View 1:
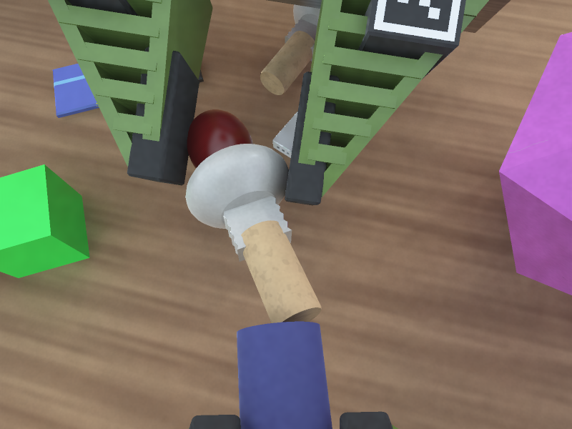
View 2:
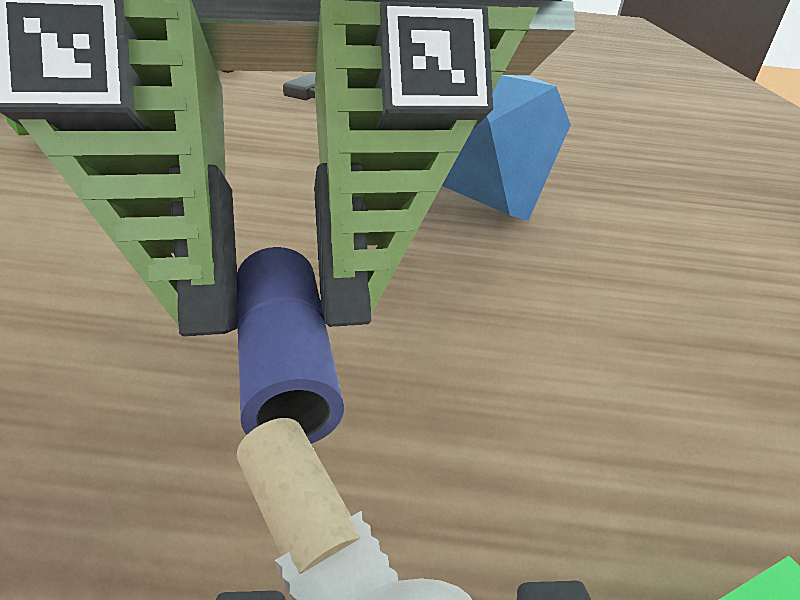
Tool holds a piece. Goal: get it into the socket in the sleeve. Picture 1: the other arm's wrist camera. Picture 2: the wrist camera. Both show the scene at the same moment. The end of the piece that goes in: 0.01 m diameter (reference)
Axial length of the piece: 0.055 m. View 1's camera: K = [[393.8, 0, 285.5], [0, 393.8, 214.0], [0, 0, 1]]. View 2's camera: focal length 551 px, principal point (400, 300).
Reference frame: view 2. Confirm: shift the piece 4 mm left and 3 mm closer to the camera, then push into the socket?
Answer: No. That move goes the wrong way. Swing the piece's tail end 18° left and 7° closer to the camera, pivoting on its leading end. Shift the piece 4 mm right and 3 mm closer to the camera. Then guide it straight in.
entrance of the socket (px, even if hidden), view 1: (278, 329)
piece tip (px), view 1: (298, 320)
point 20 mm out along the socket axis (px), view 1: (270, 228)
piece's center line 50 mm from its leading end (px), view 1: (217, 139)
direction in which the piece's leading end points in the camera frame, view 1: [0.40, 0.78, -0.49]
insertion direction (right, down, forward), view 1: [0.09, 0.91, -0.41]
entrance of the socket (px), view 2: (293, 415)
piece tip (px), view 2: (268, 440)
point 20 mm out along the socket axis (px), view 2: (310, 541)
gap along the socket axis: 2 mm
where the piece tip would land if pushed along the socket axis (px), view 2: (267, 431)
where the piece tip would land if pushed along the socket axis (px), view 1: (299, 329)
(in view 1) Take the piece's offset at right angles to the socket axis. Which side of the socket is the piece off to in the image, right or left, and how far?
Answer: Right, 4 mm
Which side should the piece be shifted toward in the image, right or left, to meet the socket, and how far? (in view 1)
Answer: Left, 4 mm
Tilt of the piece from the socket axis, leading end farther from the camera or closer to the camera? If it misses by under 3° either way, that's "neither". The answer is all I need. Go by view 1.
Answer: closer
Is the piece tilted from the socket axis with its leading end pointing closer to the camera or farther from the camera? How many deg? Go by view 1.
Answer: closer, 7°
